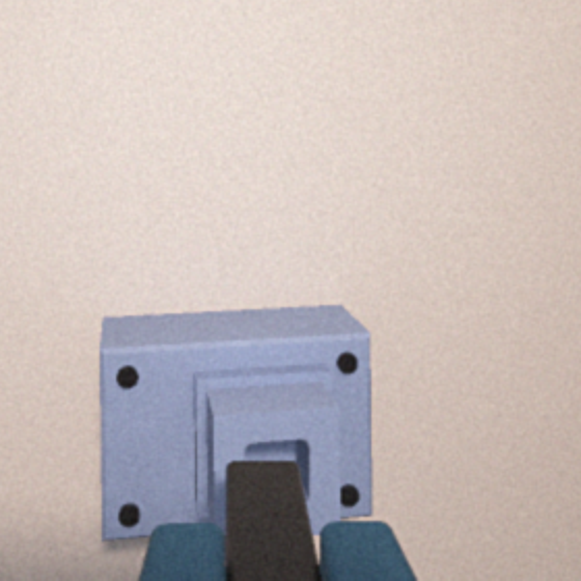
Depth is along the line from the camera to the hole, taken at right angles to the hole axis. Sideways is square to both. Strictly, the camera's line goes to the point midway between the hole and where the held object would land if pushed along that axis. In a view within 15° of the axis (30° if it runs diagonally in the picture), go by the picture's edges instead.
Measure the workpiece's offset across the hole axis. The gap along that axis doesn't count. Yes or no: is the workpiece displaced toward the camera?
Yes
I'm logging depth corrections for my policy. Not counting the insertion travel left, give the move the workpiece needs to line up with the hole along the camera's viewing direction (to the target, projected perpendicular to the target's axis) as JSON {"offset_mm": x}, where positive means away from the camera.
{"offset_mm": 7.8}
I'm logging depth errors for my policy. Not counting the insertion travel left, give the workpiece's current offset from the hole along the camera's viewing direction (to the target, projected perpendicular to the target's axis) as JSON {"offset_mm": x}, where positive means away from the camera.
{"offset_mm": -7.8}
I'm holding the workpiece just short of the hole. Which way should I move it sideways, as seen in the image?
Right.
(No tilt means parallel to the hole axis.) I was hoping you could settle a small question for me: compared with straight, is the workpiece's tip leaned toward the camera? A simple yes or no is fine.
No
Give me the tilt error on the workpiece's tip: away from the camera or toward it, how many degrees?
Away from the camera, 3°
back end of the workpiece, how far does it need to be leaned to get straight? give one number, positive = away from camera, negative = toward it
+3°
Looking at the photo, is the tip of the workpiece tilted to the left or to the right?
To the right.
